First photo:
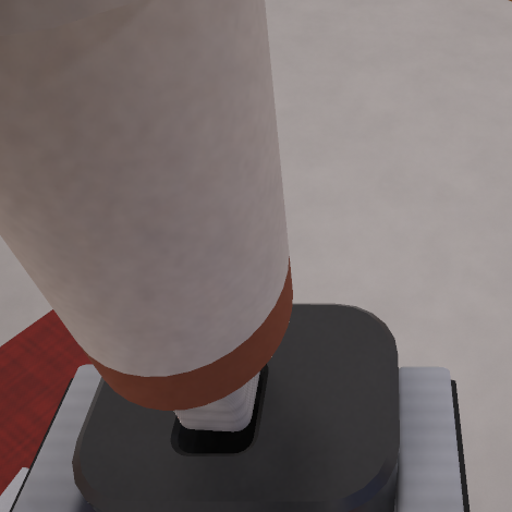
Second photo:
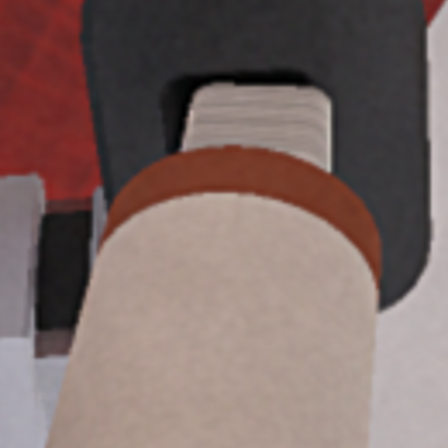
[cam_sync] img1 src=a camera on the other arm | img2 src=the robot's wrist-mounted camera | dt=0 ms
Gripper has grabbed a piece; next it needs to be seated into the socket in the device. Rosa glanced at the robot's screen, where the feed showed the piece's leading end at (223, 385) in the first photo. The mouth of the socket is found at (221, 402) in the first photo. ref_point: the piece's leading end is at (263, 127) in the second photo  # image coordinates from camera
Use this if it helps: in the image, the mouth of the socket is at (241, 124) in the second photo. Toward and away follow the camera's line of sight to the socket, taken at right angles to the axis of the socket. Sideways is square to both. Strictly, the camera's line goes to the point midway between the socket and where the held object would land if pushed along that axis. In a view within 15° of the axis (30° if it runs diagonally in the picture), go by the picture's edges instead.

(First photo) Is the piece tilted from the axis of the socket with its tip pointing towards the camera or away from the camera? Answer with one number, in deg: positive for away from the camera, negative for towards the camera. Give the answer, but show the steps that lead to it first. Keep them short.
If it were straight, the piece would be seen about 33° from end-on
It's seen about 27° from end-on
Its rear end leans 33 - 27 = 6° towards the camera, so its tip points away from the camera
So: 6
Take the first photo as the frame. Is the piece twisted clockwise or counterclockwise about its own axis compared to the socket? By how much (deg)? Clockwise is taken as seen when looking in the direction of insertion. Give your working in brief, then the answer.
Across its tip, its midline runs from (191, 383) to (256, 387)
Matched to the socket, that would run from (190, 384) to (256, 386)
So it's rolled about 2° clockwise
So: Clockwise, 2°
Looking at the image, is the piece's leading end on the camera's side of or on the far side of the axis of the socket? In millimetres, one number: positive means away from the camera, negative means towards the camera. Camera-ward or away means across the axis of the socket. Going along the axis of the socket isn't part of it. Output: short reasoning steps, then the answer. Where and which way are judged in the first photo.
The first photo: tip at (223, 385), socket at (221, 402)
The second photo: tip at (263, 127), socket at (241, 124)
Let g be the gap along the axis, d the offset away from the first photo's camera, and s the offset to the right in the first photo
s ≈ 0.8 mm
In the first photo it looks 1.7 mm out along the axis: 0.53 g + 0.85 d - 0.01 s = 1.7
In the second photo it looks 0.2 mm out along the axis: 0.45 g - 0.48 d + 0.75 s = 0.2
Solving: g = 0.8 mm, d = 1.5 mm
So: 1.5
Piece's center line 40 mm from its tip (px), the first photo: (120, 87)
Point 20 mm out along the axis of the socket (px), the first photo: (178, 286)
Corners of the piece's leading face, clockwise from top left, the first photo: (201, 342), (264, 346), (247, 431), (179, 427)
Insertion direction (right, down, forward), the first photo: [-0.03, 0.69, 0.72]
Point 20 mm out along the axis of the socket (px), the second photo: (241, 255)
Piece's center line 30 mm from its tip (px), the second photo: (224, 359)
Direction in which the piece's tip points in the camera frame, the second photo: [0.01, -0.69, 0.73]
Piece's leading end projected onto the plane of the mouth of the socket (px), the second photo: (263, 123)
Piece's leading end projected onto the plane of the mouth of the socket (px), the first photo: (225, 388)
